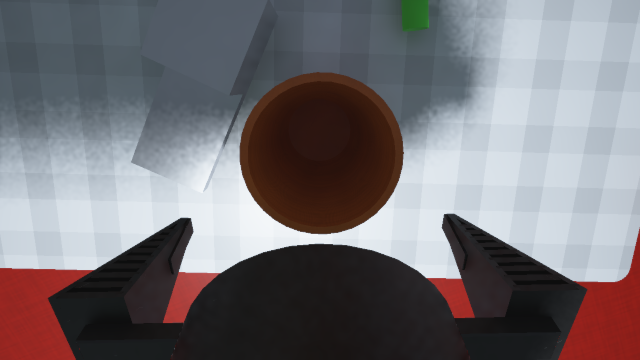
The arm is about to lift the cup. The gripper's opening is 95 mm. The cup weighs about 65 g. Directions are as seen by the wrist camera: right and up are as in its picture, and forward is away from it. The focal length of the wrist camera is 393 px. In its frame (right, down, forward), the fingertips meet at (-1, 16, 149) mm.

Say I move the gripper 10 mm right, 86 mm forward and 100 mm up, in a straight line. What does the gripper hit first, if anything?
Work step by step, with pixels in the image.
Path of the gripper's tip: (317, 222) to (336, 40)
Height above the table: 128 mm to 22 mm
After 88 mm, the body of the gripper hits the cup at (244, 128).
Answer: The cup

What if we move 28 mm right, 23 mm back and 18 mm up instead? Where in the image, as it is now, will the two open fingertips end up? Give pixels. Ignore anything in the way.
(256, 175) and (552, 171)

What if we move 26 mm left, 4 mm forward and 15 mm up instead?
(128, 184) and (372, 181)

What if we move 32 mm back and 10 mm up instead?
(157, 203) and (476, 199)

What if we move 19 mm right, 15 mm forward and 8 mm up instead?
(249, 202) and (476, 198)
